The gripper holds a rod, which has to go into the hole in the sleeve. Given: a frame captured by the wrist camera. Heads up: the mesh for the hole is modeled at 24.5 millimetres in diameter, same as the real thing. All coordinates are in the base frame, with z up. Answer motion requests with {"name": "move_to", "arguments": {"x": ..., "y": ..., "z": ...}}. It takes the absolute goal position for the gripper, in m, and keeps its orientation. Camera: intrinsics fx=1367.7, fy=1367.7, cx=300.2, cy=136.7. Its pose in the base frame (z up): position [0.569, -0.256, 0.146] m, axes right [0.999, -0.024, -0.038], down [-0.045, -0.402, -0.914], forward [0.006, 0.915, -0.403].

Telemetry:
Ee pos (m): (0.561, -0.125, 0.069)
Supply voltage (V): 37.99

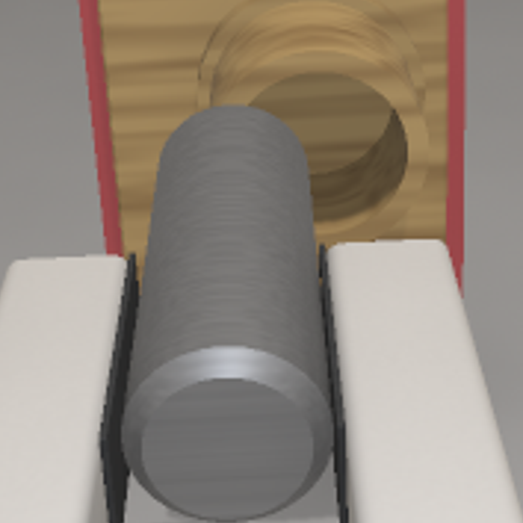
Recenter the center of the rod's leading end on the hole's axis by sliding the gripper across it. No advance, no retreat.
{"name": "move_to", "arguments": {"x": 0.573, "y": -0.125, "z": 0.069}}
